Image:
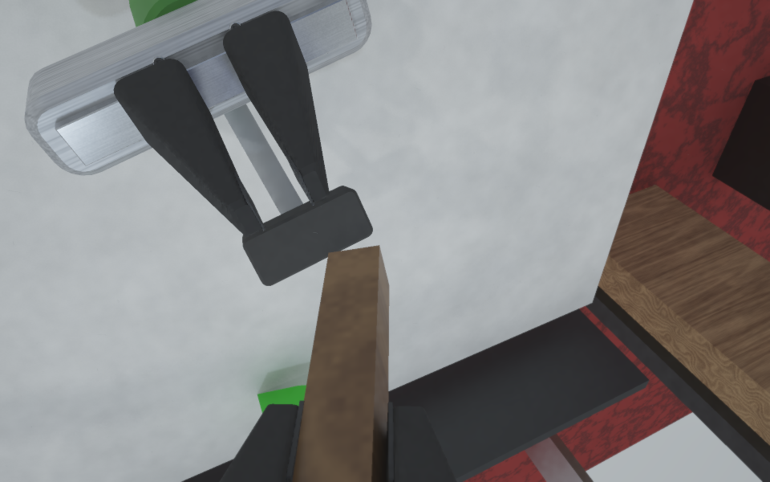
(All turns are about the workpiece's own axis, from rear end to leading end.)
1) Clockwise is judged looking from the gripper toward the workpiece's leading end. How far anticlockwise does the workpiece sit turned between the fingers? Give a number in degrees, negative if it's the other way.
+13
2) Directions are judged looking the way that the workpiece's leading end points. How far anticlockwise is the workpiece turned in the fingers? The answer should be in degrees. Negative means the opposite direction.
+13
